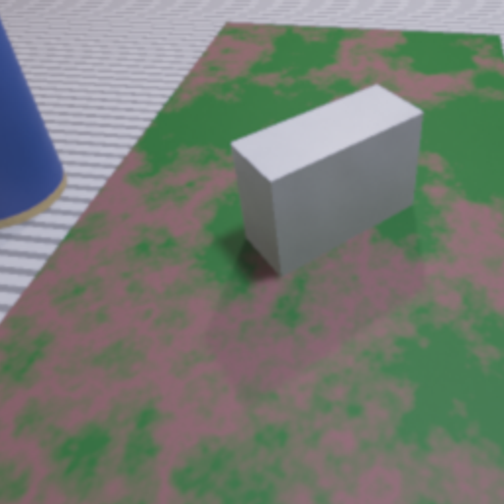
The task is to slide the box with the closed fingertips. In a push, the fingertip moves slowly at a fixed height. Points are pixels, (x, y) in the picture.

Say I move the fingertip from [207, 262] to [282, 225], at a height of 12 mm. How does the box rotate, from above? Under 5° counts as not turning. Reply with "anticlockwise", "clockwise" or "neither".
neither
